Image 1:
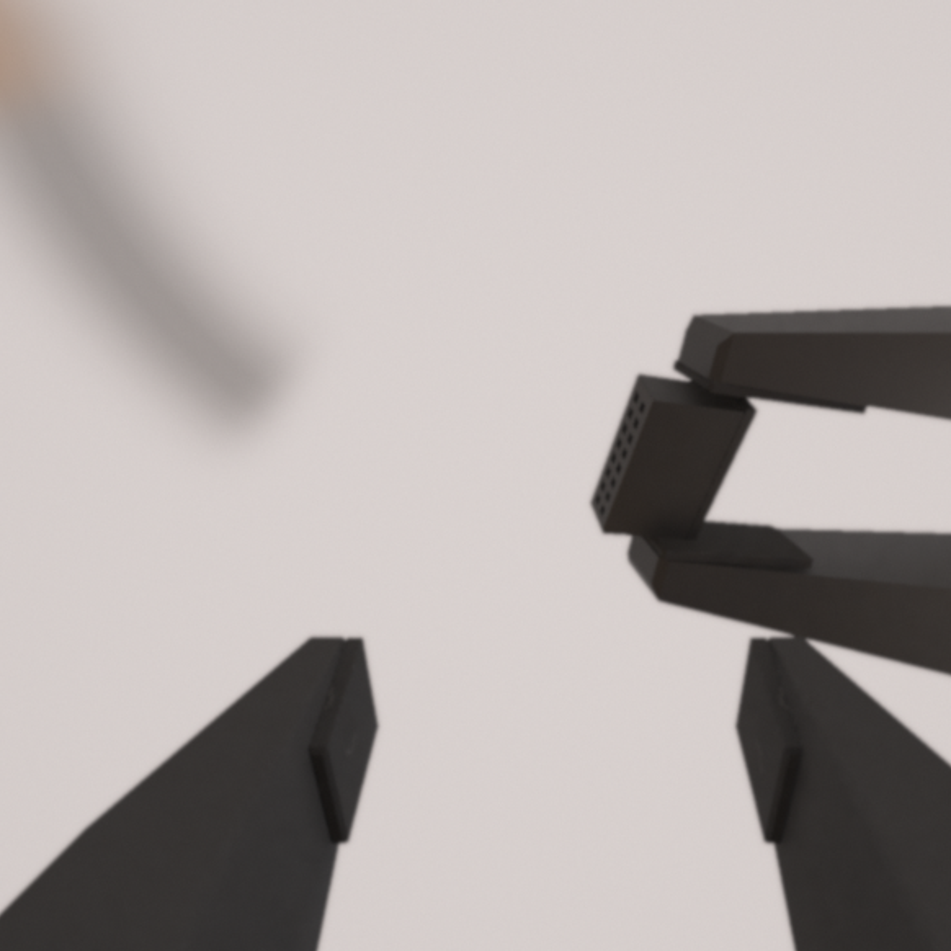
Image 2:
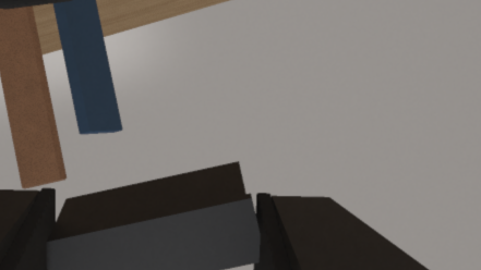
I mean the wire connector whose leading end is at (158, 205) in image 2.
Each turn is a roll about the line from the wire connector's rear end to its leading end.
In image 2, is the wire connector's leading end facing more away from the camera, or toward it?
Away

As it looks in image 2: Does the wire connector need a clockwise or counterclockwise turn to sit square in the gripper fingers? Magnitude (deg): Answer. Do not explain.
14° clockwise
